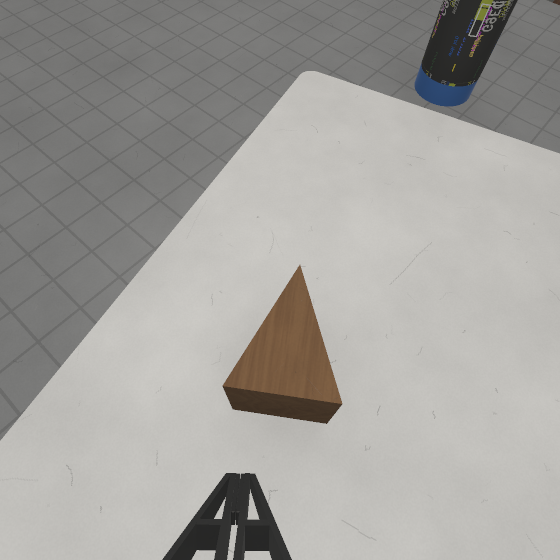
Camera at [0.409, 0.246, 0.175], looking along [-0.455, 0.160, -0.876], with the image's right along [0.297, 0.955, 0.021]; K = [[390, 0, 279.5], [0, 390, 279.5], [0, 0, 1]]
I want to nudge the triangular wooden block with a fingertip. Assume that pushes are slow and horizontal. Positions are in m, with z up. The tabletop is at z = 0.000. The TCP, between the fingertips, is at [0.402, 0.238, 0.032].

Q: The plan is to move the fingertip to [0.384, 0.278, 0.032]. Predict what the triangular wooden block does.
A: It slides, and turns counterclockwise by about 25° (seen from above).
